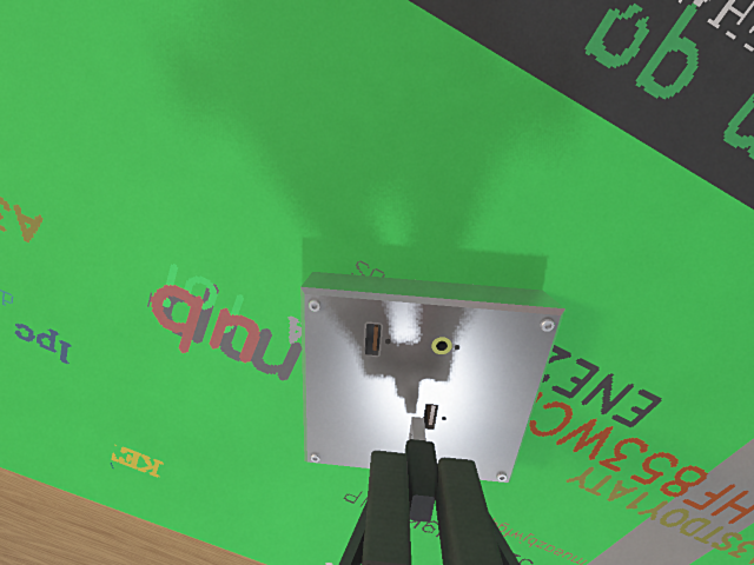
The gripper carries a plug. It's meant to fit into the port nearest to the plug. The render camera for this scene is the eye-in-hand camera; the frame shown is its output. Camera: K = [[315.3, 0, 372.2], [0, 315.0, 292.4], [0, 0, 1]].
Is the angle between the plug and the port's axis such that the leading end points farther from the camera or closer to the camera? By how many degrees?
0°
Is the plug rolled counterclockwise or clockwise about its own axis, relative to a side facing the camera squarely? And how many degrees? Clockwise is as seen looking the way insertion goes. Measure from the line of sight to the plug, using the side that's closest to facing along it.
10° clockwise
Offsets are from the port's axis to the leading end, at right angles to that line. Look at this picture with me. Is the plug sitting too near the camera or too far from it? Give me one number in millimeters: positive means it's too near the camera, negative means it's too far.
+2.0 mm
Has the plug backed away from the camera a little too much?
No
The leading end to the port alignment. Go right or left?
Right
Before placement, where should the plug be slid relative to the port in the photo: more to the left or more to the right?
It should be slid more to the right.
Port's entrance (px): (429, 416)
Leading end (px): (415, 429)
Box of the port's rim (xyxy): [421, 403, 438, 429]
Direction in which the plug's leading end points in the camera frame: [0.07, -0.36, 0.93]
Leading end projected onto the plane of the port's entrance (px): (414, 413)
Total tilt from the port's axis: 0°
